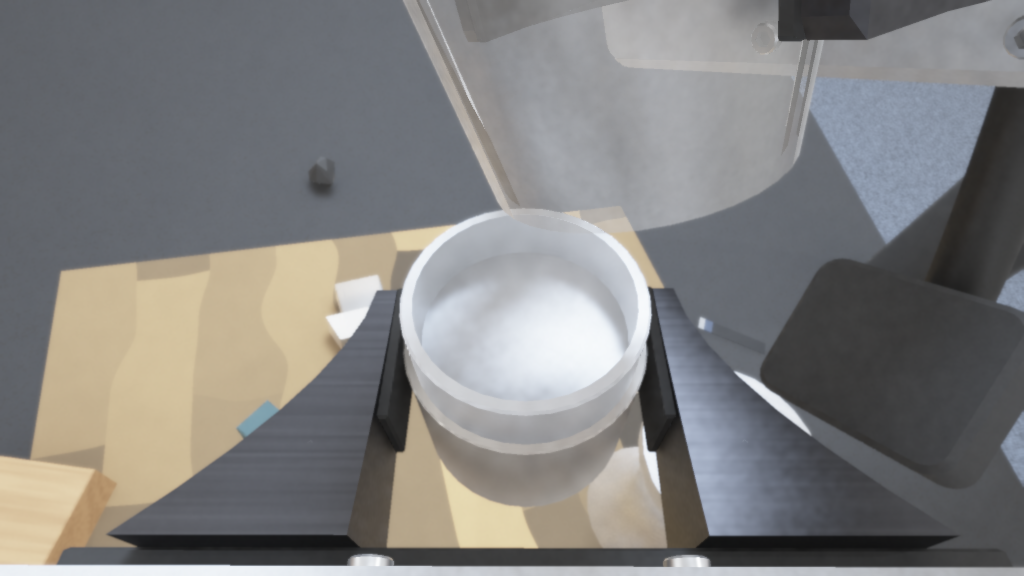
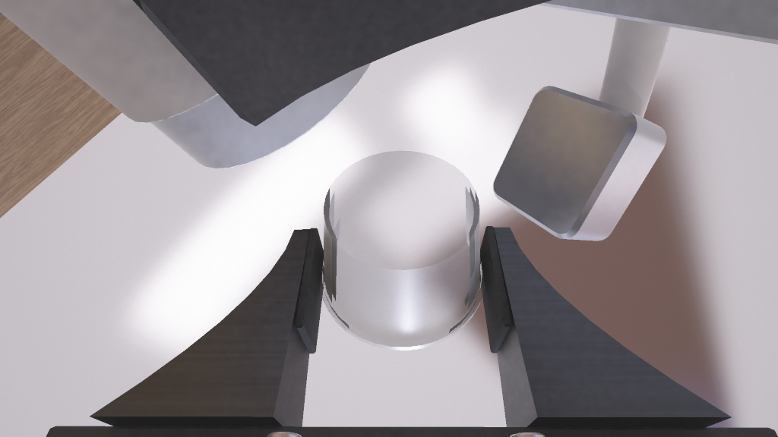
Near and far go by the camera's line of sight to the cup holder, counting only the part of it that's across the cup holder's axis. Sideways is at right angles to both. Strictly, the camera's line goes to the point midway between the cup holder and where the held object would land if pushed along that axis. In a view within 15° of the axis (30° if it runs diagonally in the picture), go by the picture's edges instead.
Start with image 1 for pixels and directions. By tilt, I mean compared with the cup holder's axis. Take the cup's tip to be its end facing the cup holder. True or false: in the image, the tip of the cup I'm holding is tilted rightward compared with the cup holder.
True
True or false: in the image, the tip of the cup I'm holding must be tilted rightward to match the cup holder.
False
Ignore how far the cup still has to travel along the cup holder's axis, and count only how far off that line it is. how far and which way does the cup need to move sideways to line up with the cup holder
12.6 mm left
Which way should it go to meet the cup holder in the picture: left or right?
Left
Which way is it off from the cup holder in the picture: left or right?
Right
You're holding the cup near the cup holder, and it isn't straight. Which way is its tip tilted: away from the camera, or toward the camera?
toward
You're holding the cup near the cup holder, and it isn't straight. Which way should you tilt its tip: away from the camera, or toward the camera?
away
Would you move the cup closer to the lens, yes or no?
No
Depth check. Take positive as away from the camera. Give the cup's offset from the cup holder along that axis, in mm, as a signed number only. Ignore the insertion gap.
-1.1
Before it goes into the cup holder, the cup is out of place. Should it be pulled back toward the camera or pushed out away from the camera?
Pushed out
